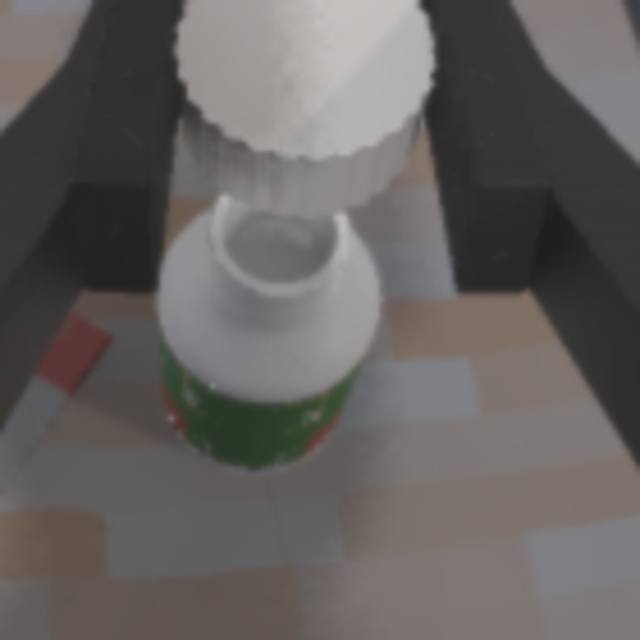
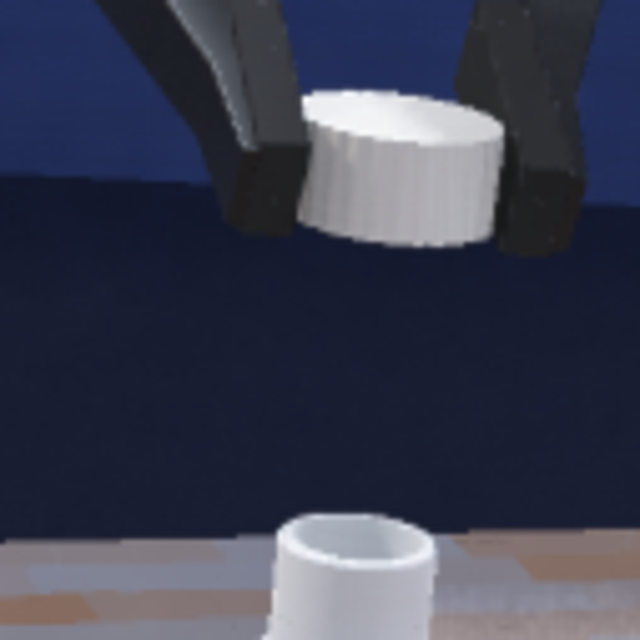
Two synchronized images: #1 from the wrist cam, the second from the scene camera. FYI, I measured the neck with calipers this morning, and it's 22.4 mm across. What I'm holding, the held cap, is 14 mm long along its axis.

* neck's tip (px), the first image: (279, 231)
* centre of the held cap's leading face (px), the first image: (299, 111)
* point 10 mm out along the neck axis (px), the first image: (284, 202)
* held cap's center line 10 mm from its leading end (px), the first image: (304, 65)
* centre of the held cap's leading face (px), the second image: (386, 217)
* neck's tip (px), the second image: (358, 538)
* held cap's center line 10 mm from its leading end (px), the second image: (395, 145)
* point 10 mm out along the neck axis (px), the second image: (365, 471)
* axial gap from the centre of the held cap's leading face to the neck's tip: 44.6 mm
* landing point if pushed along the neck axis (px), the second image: (354, 524)
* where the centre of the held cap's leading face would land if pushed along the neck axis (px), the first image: (274, 265)
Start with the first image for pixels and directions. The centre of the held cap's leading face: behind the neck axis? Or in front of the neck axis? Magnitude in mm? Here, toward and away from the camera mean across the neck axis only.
in front, 6.0 mm
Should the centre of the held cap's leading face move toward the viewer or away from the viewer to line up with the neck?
away
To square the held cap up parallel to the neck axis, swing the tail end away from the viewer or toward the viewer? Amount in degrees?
away, 1°
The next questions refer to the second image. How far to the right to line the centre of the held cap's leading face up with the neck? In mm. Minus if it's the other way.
0.7
